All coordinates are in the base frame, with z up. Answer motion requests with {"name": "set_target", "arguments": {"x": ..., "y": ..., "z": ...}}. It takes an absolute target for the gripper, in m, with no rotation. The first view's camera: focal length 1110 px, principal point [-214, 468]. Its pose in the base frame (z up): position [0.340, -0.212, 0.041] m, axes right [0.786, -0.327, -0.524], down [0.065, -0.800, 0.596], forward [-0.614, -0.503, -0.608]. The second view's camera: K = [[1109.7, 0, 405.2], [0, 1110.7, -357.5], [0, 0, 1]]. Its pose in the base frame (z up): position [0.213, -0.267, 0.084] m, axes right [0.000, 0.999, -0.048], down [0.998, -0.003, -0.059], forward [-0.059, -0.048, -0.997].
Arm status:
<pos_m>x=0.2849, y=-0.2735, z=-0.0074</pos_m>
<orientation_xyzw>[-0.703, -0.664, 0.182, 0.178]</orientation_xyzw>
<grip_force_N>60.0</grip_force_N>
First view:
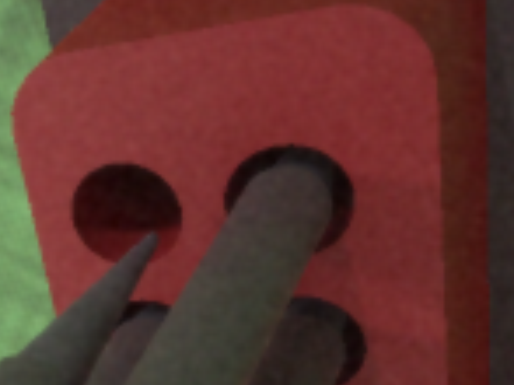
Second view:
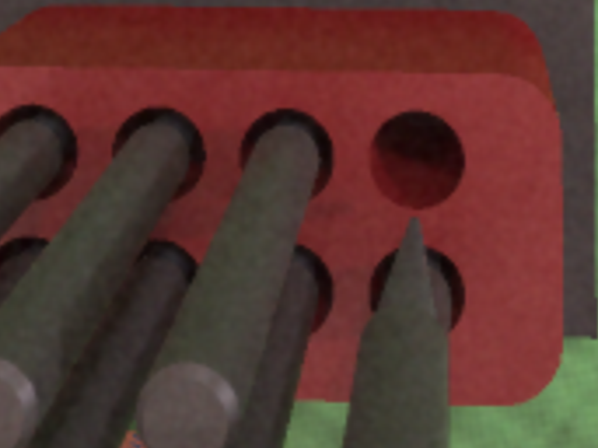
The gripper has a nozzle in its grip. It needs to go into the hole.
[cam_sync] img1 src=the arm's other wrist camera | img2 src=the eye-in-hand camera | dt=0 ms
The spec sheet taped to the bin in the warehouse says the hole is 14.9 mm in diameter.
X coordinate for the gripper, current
0.2849 m

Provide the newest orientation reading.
[-0.703, -0.664, 0.182, 0.178]
